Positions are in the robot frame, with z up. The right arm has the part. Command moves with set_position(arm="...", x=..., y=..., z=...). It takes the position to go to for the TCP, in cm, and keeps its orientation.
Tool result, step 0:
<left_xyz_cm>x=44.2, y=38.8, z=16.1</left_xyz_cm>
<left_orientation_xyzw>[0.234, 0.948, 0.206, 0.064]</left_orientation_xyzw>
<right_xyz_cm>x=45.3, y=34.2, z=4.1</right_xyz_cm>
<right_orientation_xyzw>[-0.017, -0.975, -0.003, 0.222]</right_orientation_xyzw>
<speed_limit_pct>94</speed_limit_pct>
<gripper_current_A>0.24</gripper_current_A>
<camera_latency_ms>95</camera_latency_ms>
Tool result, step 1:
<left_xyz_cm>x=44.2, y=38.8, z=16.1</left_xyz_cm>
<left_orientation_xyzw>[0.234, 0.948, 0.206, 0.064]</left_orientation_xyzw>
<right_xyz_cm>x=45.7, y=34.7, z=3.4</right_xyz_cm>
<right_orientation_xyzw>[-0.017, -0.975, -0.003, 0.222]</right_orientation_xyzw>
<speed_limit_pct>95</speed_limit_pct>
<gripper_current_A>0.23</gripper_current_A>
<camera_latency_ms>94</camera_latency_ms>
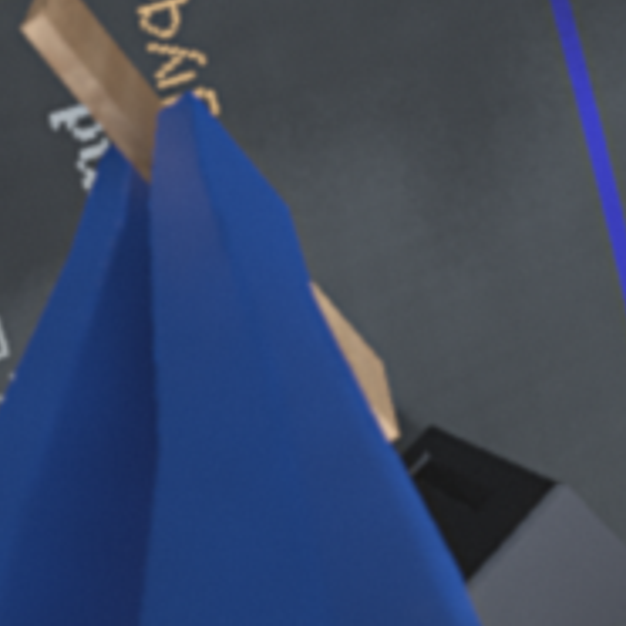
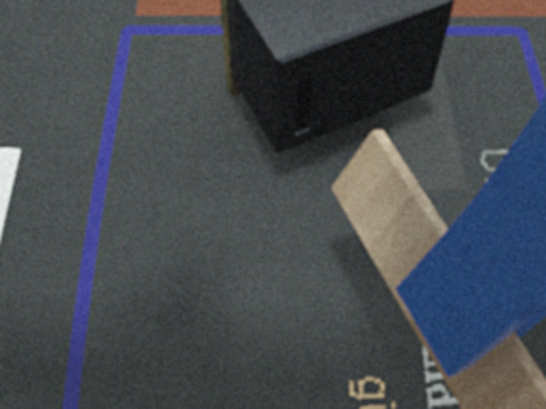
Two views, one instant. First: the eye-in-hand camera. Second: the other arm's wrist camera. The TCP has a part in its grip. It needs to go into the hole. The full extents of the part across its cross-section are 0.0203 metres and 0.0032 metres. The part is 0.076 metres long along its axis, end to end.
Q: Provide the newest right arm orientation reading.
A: [-0.017, -0.975, -0.003, 0.222]
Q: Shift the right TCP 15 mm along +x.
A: set_position(arm="right", x=47.2, y=34.7, z=3.4)
